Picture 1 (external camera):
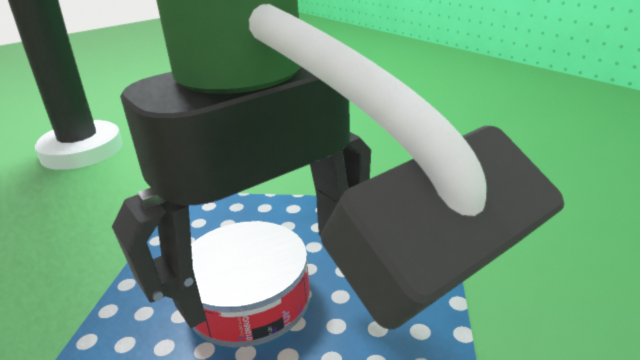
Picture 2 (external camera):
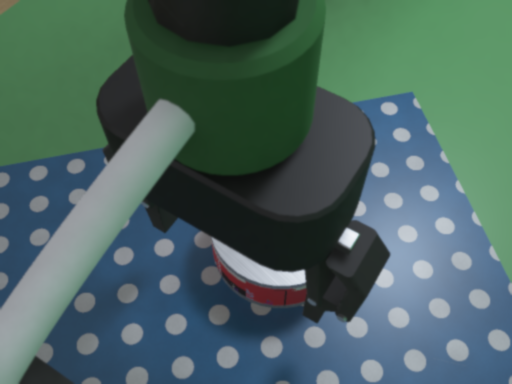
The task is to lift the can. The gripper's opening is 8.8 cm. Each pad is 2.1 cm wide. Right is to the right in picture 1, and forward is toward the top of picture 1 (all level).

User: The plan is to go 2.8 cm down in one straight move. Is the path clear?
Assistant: Yes.
